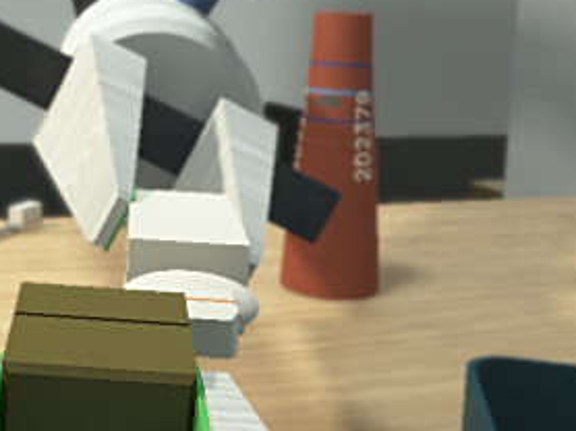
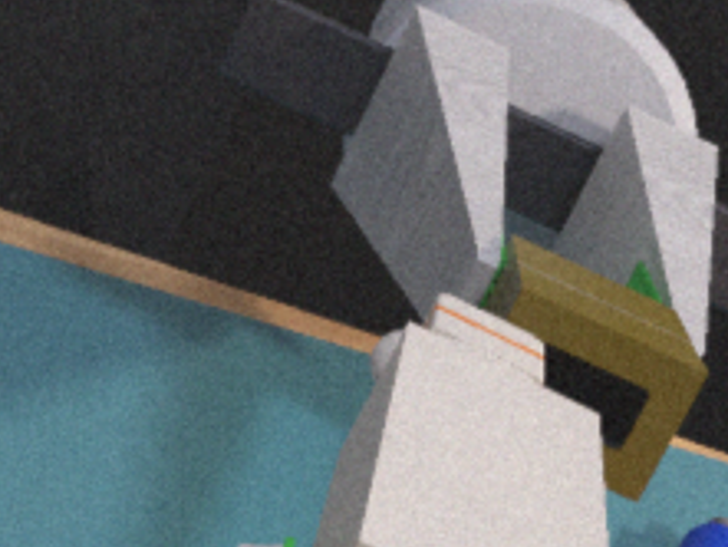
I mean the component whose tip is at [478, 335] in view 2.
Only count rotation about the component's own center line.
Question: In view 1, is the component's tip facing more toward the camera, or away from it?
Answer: toward

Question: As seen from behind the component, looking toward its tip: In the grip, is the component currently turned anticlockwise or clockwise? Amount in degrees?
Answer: 24° clockwise
